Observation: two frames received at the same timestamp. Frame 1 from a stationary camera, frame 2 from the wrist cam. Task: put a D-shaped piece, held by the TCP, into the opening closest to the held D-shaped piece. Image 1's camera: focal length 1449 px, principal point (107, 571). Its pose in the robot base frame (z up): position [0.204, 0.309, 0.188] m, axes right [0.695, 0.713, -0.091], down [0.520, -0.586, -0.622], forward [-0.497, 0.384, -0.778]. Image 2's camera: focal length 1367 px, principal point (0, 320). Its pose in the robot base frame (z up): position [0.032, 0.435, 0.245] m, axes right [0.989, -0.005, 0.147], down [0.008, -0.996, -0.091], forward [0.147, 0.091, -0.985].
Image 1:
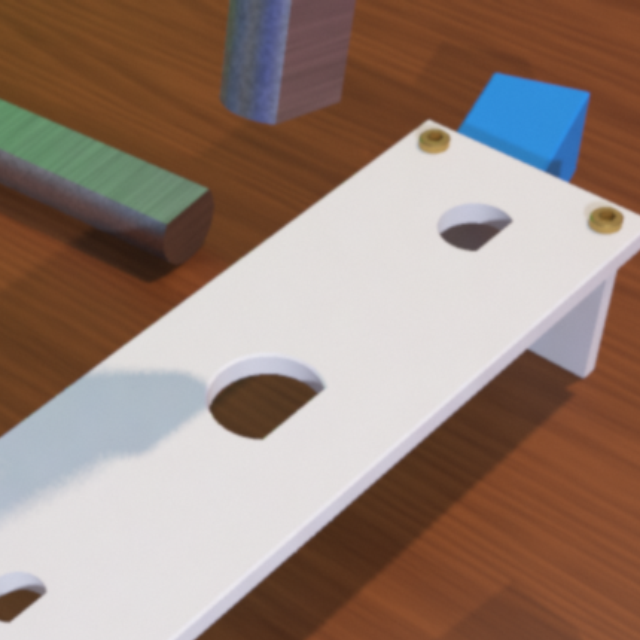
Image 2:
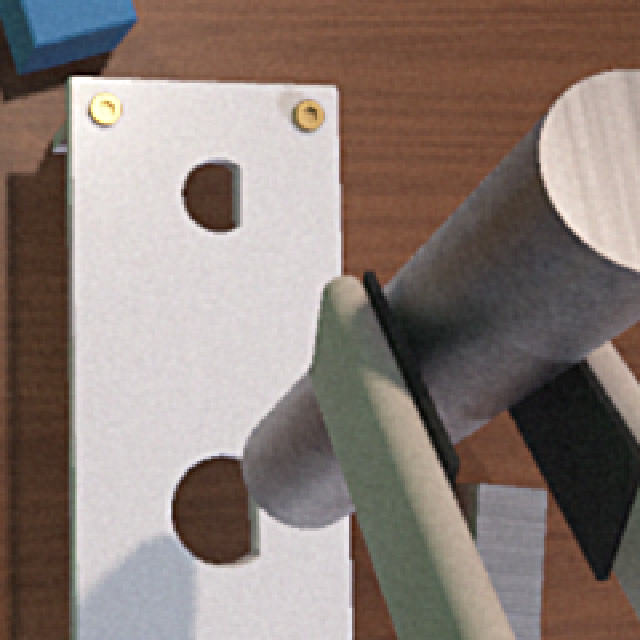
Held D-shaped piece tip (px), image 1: (281, 102)
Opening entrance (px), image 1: (266, 395)
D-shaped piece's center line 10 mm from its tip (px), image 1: (291, 23)
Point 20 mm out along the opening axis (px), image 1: (265, 291)
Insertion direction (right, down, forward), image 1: [0.09, 0.62, 0.78]
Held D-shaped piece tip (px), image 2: (303, 467)
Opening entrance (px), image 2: (225, 510)
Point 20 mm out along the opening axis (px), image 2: (267, 517)
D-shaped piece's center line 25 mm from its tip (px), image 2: (368, 412)
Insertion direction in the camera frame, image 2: [-0.15, 0.09, 0.98]
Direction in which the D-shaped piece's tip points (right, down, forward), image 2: [-0.08, 0.35, 0.94]
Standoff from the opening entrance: 44.5 mm
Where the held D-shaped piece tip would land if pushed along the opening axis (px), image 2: (200, 463)
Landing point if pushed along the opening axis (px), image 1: (280, 357)

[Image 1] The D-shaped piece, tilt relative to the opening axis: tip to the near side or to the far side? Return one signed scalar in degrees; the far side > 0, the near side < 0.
-14

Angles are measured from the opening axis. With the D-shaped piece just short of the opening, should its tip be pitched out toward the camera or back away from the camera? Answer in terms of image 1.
Back away from the camera

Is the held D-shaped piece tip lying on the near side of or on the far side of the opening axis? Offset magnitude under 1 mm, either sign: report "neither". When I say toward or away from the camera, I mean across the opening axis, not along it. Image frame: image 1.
Far side

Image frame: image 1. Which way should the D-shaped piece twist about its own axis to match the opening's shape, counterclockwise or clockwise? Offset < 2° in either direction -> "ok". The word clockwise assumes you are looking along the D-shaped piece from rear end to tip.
ok

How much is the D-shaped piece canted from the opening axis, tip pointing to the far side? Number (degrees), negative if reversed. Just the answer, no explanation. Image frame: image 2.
5

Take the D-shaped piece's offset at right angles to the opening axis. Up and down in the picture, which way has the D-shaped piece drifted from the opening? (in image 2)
Up

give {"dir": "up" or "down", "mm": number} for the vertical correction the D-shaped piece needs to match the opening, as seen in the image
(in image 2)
{"dir": "down", "mm": 7.1}
